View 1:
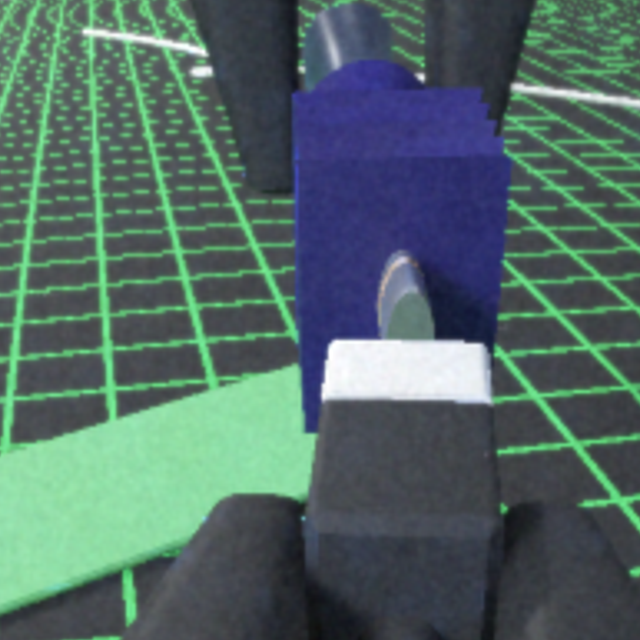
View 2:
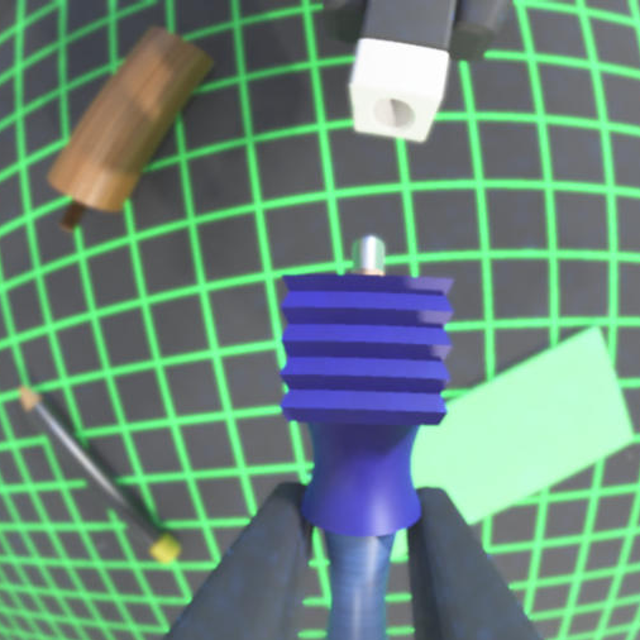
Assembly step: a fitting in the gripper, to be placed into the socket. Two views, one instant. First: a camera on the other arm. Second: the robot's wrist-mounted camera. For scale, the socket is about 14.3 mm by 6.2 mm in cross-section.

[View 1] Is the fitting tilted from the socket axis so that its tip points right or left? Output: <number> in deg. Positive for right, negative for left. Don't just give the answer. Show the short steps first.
Tip at [409, 344]
50 mm back along its center line: [364, 129]
If it were straight, that would be at [413, 174]
The difference has a component of 49.7 px left
At about 7.34 px/mm, that's 49.7 / 7.34 = 6.8 mm
Its back end leans asin(6.8 / 50) = 8° that way, so its tip points right
So: 8
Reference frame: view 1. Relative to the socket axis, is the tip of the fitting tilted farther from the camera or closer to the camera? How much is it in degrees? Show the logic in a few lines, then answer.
Tip at [409, 344]
50 mm back along its center line: [364, 129]
If it were straight, that would be at [413, 174]
The difference has a component of 46.4 px closer to the camera
At about 6.93 px/mm, that's 46.4 / 6.93 = 6.7 mm
Its back end leans asin(6.7 / 50) = 8° that way, so its tip points farther from the camera
So: 8° farther
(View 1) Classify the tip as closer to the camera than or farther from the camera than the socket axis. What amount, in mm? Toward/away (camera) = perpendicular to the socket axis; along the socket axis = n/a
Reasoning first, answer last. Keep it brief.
View 1: tip at [409, 344], socket at [406, 449]
View 2: tip at [368, 246], socket at [391, 116]
Let g be the gap along the axis, d the offset away from view 1's camera, and s the offset to the right in view 1
s ≈ 0.1 mm
In view 1 it looks 10.5 mm out along the axis: 0.54 g - 0.84 d = 10.5
In view 2 it looks 21.2 mm out along the axis: 0.93 g + 0.37 d = 21.2
Solving: g = 22.1 mm, d = 1.7 mm
So: 1.7 mm farther
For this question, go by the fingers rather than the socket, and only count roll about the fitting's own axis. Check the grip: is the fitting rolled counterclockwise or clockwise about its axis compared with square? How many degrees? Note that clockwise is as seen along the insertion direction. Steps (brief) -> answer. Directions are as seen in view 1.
Across its tip, its midline runs from [385, 345] to [433, 343]
Square in the fingers, that would run from [385, 345] to [433, 343]
So it's rolled about 0°
So: 0°
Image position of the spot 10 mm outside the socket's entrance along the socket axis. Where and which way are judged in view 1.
[407, 388]
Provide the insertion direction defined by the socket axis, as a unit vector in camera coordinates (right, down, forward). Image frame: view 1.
[-0.04, 0.54, -0.84]
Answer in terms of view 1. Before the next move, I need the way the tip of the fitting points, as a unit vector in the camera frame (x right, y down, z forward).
[0.10, 0.64, -0.76]
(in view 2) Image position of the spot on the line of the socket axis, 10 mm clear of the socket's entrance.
[381, 172]
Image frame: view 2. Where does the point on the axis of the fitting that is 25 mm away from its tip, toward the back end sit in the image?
[364, 400]
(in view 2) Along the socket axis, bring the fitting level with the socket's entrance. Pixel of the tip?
[390, 120]
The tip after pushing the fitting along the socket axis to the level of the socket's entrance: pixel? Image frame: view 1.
[406, 468]
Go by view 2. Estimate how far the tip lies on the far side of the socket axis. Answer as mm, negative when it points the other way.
1.9
